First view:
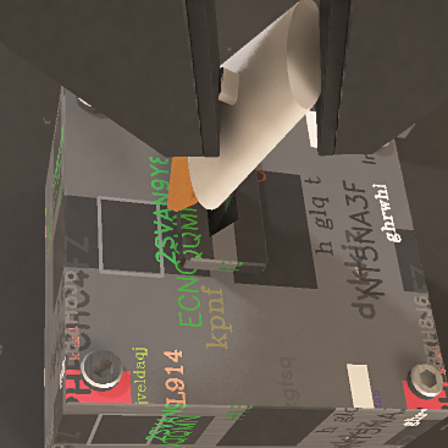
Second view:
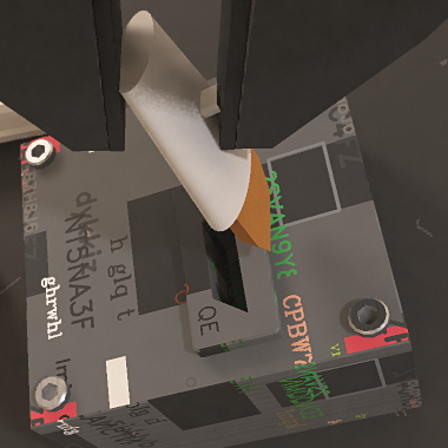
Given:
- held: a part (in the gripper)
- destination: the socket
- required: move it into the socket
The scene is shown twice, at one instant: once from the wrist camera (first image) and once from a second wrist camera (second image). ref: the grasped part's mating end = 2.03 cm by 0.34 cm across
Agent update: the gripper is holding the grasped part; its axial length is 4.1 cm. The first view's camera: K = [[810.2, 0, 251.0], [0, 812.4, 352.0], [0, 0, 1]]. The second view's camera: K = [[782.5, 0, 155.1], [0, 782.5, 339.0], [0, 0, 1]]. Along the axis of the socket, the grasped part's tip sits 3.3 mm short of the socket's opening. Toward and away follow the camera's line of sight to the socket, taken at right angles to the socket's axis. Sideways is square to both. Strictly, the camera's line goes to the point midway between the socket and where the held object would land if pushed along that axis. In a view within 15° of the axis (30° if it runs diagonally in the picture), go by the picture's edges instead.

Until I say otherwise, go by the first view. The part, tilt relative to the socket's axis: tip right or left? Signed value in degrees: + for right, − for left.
-15
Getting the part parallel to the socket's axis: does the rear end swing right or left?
Left
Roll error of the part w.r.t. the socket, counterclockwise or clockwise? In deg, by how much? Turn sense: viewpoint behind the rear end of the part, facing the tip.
6° clockwise
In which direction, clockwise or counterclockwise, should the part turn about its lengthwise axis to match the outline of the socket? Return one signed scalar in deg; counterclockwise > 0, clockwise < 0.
+6
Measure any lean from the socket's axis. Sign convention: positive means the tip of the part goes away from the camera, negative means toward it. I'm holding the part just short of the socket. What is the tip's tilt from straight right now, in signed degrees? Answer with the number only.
7
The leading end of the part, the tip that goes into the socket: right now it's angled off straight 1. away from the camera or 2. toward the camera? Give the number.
1
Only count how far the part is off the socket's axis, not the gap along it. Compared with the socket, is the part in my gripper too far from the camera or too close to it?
It's too close to the camera.
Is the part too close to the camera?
Yes.
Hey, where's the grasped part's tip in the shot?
[176, 174]
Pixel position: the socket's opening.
[219, 181]
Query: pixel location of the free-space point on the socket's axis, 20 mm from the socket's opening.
[252, 108]
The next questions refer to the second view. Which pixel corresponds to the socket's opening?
[222, 255]
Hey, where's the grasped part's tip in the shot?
[264, 222]
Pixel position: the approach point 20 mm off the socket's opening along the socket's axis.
[187, 198]
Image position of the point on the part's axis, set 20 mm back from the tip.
[208, 149]
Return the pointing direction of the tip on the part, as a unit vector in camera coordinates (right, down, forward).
[0.54, 0.48, 0.69]
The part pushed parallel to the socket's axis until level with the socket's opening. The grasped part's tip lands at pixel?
[268, 232]
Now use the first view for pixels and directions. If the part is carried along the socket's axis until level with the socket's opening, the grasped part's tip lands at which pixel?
[172, 185]
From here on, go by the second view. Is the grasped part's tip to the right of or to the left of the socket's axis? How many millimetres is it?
9.3 mm right
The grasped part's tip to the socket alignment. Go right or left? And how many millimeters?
9.3 mm left
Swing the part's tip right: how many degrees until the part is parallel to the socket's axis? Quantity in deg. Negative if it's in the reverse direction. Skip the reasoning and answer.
-8
